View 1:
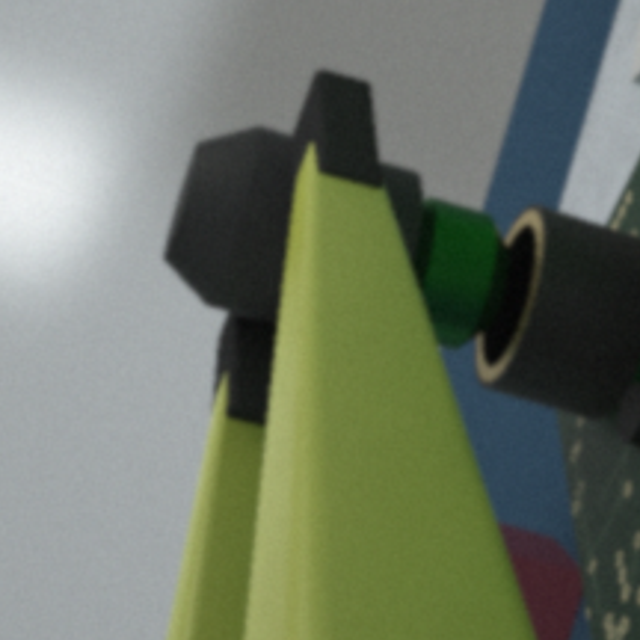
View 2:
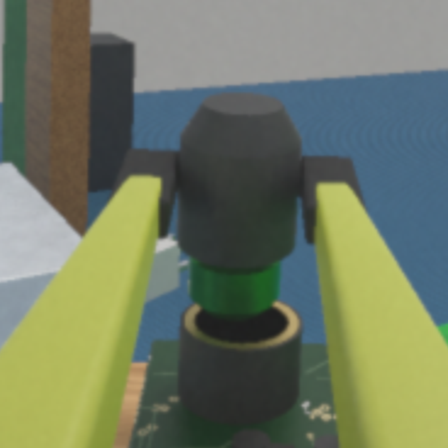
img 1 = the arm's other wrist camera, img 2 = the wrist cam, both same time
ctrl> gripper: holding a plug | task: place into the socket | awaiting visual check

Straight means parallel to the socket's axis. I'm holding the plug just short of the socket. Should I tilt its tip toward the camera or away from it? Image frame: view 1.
Toward the camera.
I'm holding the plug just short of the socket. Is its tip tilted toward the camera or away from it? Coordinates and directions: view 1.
Away from the camera.
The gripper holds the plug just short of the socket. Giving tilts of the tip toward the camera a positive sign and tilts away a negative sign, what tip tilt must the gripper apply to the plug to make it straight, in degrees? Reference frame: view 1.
+3°
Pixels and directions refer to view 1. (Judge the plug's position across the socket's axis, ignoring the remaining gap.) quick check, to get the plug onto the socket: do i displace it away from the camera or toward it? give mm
toward the camera, 3.9 mm
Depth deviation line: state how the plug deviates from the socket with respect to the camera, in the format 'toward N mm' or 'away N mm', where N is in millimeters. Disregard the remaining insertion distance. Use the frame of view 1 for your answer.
away 3.9 mm
